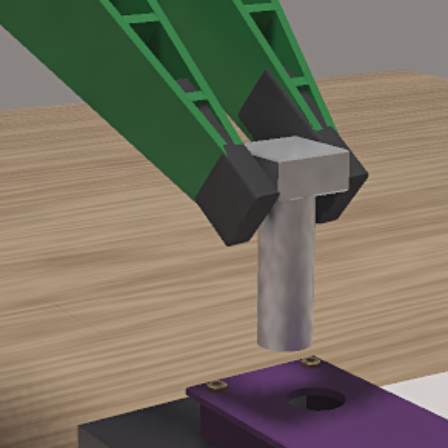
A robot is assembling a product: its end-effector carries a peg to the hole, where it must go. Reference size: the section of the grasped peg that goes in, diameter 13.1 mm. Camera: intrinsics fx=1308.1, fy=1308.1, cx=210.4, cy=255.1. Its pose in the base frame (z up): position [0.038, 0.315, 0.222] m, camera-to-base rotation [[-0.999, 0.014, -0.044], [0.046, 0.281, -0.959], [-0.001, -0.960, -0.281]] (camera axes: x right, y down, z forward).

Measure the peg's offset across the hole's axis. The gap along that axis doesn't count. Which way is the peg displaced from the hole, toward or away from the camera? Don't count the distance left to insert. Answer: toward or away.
toward
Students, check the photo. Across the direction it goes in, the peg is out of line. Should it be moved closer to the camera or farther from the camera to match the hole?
Farther
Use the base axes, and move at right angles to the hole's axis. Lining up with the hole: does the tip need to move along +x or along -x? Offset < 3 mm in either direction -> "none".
-x
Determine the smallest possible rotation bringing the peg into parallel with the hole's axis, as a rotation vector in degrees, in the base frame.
[0, 0, 0]
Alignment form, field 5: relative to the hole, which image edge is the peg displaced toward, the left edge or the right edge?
Left edge
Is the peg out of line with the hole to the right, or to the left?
left
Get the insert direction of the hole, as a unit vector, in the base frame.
[0.00, 0.00, -1.00]
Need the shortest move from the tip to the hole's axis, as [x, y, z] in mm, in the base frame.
[-7.8, -0.8, 0.0]
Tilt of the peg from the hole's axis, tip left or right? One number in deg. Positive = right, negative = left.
0
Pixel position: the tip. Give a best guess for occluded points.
[284, 342]
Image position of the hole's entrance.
[315, 398]
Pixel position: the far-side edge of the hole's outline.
[315, 387]
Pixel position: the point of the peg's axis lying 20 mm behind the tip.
[285, 260]
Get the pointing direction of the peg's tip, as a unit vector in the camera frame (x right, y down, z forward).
[0.00, 0.96, 0.28]
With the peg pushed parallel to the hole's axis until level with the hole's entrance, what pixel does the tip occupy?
[283, 400]
